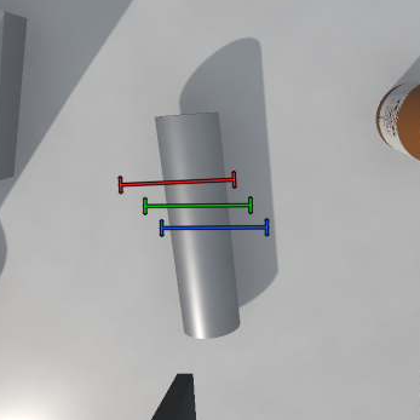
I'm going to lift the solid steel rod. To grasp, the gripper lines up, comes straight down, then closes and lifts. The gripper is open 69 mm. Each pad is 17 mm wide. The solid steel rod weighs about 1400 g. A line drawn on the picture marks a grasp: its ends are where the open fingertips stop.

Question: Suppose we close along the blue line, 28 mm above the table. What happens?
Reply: It slips out of the fingers as they lift.
